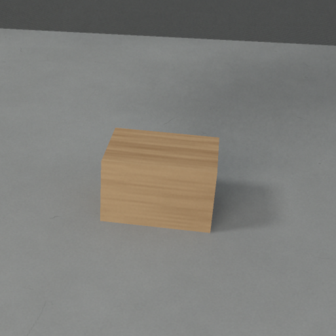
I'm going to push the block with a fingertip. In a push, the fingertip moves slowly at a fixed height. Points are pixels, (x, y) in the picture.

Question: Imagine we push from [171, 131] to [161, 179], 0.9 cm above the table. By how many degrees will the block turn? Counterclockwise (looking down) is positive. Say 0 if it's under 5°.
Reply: 0
